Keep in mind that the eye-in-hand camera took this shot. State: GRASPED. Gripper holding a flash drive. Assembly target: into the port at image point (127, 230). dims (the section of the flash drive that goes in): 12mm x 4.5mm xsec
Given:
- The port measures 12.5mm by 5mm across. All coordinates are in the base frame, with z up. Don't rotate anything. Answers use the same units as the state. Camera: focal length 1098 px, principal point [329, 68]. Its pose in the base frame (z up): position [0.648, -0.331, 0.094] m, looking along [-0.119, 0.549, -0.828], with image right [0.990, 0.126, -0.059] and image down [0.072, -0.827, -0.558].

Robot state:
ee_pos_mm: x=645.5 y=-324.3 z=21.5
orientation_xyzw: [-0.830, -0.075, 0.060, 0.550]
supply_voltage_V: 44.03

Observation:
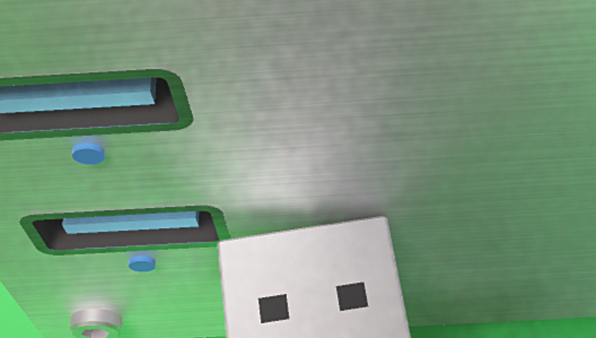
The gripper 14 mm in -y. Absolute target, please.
x=645.5 y=-338.3 z=21.5
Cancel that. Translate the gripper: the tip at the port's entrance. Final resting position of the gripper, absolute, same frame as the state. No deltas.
x=633.1 y=-325.4 z=23.0
